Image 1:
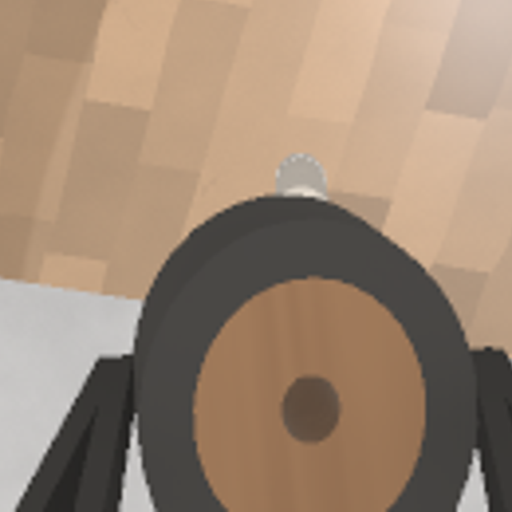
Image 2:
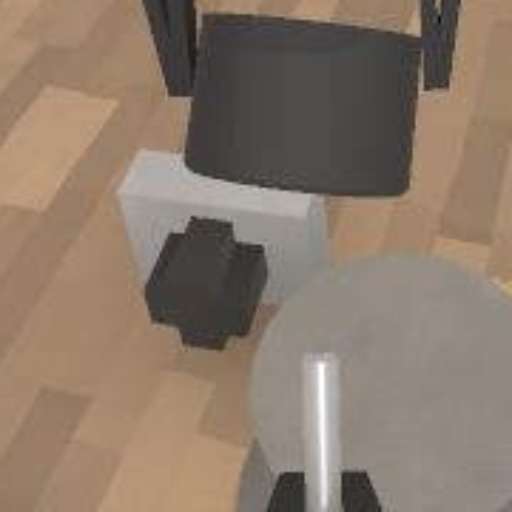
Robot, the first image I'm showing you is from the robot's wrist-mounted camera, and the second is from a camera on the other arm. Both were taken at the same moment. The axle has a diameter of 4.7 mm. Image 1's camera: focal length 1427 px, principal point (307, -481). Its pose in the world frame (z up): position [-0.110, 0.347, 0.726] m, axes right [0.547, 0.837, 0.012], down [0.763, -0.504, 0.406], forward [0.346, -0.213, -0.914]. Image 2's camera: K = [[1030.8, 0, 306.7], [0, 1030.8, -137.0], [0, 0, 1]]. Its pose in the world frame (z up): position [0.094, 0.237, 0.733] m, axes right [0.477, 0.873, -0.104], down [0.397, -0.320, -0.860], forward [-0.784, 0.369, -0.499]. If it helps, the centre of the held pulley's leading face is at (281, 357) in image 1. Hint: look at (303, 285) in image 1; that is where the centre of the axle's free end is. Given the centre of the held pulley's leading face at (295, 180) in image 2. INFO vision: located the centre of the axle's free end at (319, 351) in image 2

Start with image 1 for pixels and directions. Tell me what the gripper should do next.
Swing the held pulley's tail end 8° to the left, pivoting on its leading end. Move the held pulley 2.3 mm to the right and 3.1 mm toward the top of the picture. Then guide it straight on.

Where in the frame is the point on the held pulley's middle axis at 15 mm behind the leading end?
(302, 394)

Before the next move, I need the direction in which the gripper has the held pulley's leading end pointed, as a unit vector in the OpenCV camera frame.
[-0.14, 0.33, 0.93]

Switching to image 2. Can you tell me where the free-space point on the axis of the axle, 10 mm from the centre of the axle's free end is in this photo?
(317, 269)

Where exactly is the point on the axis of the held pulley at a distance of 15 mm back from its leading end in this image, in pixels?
(308, 65)

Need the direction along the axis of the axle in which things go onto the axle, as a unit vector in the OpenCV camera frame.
[0.02, 0.97, -0.22]

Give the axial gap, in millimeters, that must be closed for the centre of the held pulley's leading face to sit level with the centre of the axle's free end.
21.6 mm

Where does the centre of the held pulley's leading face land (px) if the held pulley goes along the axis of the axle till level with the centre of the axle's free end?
(299, 356)

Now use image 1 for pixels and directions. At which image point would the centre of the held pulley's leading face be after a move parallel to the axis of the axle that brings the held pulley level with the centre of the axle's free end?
(283, 315)
